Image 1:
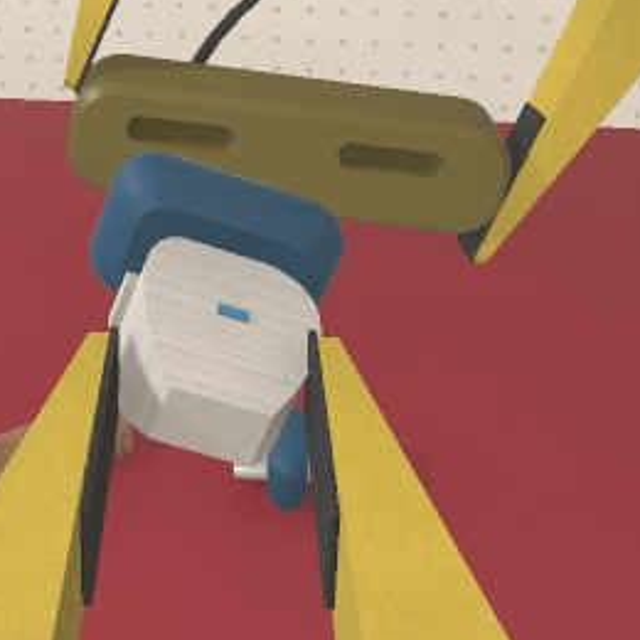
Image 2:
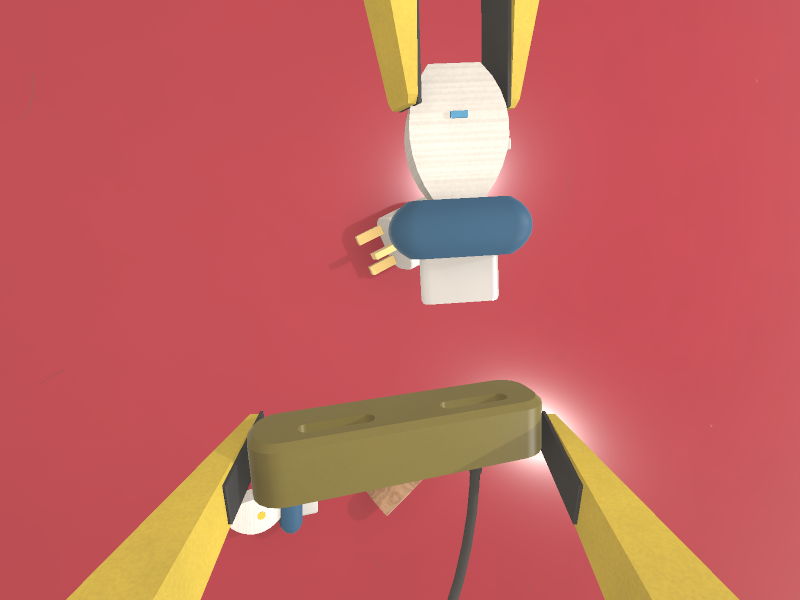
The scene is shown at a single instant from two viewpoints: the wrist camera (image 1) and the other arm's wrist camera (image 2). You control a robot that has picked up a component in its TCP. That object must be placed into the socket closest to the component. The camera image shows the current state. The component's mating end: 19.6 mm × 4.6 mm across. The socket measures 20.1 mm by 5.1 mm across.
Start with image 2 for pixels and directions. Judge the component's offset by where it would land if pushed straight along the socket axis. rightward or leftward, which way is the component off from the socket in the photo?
leftward
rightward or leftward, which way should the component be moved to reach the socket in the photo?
rightward
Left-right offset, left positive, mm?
3 mm
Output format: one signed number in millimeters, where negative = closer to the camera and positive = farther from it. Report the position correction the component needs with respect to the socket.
9
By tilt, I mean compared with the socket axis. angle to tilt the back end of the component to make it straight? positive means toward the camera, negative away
+2.1°
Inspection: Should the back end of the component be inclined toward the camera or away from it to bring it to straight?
The back end should be inclined 2.1° toward the camera.
